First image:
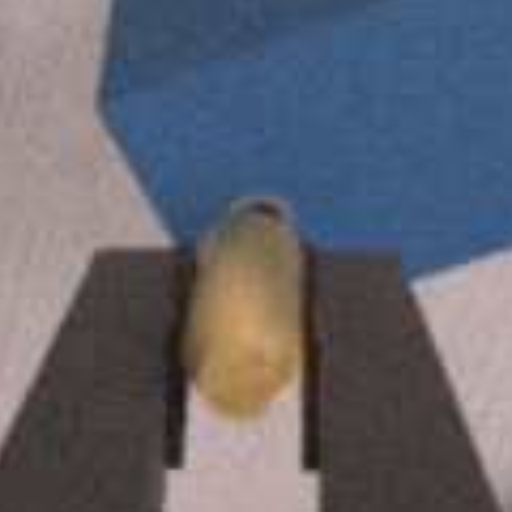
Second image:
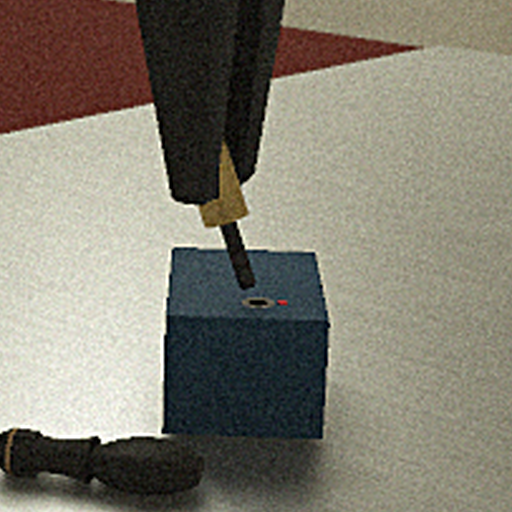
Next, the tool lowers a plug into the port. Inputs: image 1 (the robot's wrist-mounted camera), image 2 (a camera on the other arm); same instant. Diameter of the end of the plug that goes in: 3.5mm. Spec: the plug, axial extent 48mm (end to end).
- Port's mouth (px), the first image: (261, 219)
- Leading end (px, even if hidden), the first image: (252, 222)
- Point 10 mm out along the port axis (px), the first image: (260, 280)
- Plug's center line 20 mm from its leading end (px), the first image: (248, 278)
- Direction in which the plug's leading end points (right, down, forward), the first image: [0.03, -0.20, 0.98]
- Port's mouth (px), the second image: (258, 302)
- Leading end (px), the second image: (248, 287)
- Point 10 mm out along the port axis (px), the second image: (260, 254)
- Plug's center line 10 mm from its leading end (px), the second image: (233, 240)
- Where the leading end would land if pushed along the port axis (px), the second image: (248, 302)
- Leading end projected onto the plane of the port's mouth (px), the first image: (253, 203)
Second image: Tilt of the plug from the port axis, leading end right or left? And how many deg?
20.4° right
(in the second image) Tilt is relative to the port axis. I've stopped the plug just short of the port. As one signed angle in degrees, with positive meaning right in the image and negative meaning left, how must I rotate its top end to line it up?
20.4°
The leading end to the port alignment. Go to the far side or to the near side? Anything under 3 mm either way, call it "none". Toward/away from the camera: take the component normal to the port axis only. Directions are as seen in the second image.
none
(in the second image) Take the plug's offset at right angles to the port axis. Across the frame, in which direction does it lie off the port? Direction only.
left
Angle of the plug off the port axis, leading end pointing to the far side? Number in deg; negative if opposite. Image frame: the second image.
-8.1
